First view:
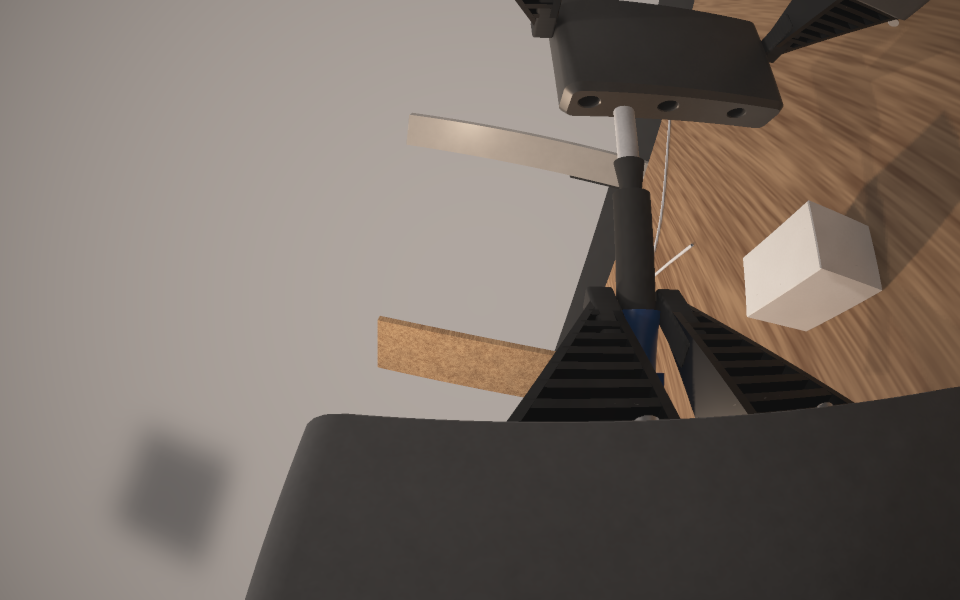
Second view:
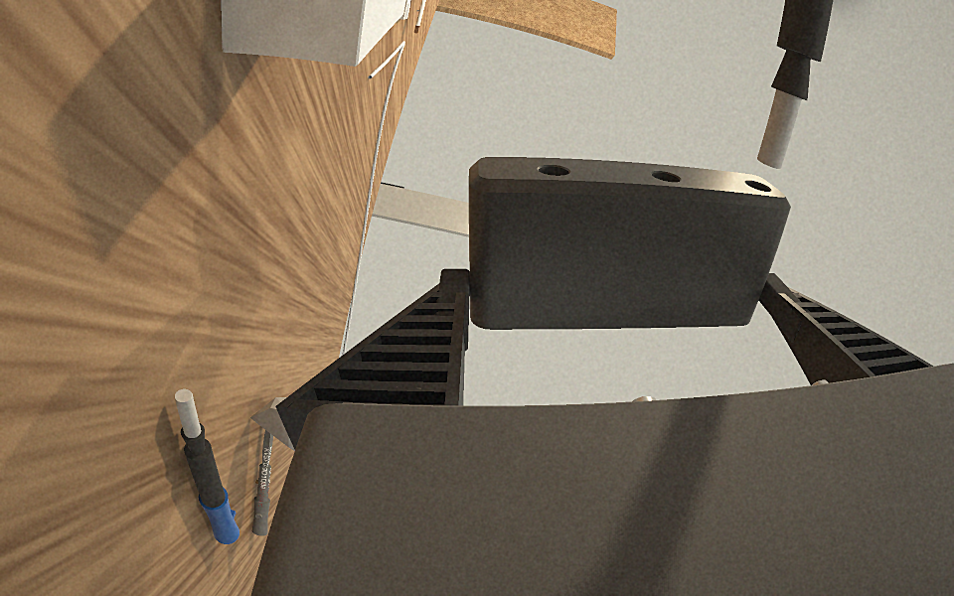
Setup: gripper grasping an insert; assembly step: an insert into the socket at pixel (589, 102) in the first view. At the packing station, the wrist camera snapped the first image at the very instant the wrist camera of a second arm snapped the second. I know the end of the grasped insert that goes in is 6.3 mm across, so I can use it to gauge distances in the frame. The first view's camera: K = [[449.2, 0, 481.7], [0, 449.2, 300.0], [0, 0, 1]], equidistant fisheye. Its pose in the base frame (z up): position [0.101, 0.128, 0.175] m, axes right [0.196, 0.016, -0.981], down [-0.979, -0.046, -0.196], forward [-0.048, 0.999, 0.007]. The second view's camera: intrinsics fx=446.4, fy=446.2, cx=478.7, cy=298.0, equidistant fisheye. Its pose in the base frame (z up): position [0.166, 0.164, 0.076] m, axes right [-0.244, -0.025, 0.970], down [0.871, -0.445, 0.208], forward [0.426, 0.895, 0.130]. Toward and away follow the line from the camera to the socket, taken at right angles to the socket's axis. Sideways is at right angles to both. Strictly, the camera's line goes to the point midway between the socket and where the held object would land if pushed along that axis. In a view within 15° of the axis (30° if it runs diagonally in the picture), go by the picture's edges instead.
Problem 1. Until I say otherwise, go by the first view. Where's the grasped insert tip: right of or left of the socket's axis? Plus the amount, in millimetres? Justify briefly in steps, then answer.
Leading end at [623, 110], socket at [589, 102]
Gap along the axis ≈ 9.7 mm
Pushed straight in, it lands at [618, 84]
Its miss has a component of 32.0 px right
Scale that way ≈ 3.11 px/mm
Offset = 32.0 / 3.11 = 10.3 mm
Final answer: right, 10.3 mm
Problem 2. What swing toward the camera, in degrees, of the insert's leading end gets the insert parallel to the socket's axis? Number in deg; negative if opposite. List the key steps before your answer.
Leading end at [623, 110]
50 mm back along its center line: [635, 274]
If it were straight, that would be at [647, 275]
The difference has a component of 1.1 px toward the camera
At about 0.54 px/mm, that's 1.1 / 0.54 = 2.0 mm
Its back end leans asin(2.0 / 50) = 2° that way, so its leading end points away from the camera
Final answer: +2
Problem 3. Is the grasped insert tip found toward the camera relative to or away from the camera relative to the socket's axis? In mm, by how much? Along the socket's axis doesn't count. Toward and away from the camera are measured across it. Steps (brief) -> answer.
The first view: leading end at [623, 110], socket at [589, 102]
The second view: leading end at [768, 163], socket at [758, 185]
Let g be the gap along the axis, d the offset away from the first view's camera, and s the offset to the right in the first view
s ≈ 10.3 mm
In the first view it looks 3.9 mm out along the axis: 0.86 g + 0.51 d - 0.02 s = 3.9
In the second view it looks 1.3 mm across the axis (right is positive): -0.83 d - 0.55 s = 1.3
Solving: g = 9.8 mm, d = -8.4 mm
Final answer: toward, 8.4 mm
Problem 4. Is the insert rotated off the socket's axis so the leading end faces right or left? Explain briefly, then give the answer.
Leading end at [623, 110]
50 mm back along its center line: [635, 274]
If it were straight, that would be at [647, 275]
The difference has a component of 12.5 px left
At about 3.65 px/mm, that's 12.5 / 3.65 = 3.4 mm
Its back end leans asin(3.4 / 50) = 4° that way, so its leading end points right
Final answer: right
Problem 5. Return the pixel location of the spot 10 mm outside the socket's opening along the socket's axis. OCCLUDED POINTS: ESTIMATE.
[593, 128]
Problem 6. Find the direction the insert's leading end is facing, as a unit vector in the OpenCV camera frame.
[0.03, -0.99, 0.13]
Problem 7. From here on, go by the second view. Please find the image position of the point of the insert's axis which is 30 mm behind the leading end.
[801, 42]
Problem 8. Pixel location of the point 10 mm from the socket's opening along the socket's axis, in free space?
[766, 150]
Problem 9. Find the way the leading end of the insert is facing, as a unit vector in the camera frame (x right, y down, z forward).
[-0.08, 0.80, 0.59]
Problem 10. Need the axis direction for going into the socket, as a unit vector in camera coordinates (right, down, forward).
[0.00, 0.81, 0.58]
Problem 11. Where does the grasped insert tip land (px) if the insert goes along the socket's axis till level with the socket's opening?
[759, 201]
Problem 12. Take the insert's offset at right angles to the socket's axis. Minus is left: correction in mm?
-1.3 mm
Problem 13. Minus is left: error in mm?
1.3 mm
